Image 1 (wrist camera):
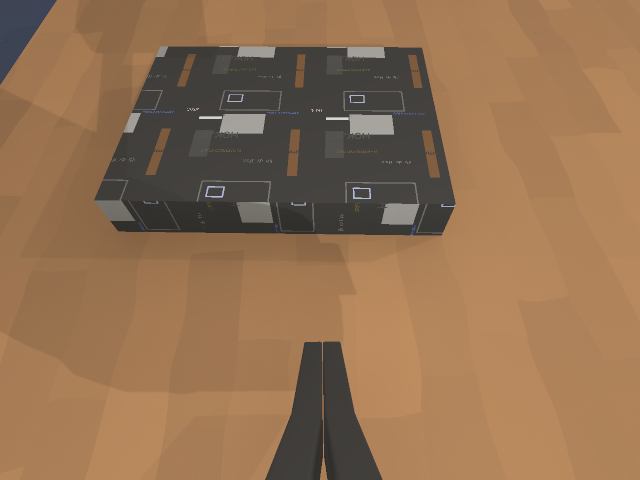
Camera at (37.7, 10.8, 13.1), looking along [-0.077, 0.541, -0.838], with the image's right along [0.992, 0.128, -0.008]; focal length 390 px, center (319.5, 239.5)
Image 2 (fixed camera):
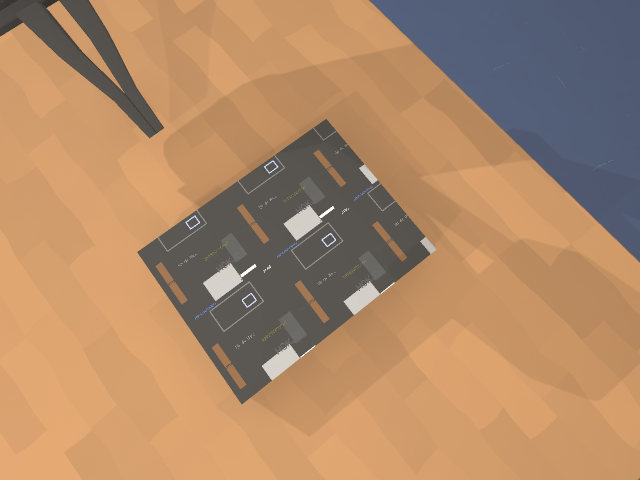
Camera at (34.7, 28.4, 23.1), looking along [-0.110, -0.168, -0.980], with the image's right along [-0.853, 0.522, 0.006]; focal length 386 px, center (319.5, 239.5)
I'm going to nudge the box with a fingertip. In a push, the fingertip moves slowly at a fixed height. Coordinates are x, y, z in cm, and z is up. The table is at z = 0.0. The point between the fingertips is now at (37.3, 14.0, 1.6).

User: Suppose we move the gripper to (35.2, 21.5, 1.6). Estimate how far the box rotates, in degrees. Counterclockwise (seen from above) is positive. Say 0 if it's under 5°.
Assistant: 0
